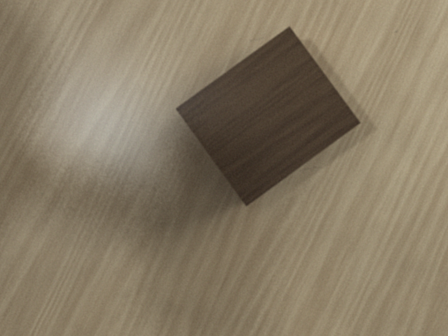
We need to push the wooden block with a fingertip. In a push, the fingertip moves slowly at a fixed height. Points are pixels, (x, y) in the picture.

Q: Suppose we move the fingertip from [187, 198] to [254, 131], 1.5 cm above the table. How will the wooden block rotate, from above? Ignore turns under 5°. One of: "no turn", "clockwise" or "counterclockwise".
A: no turn
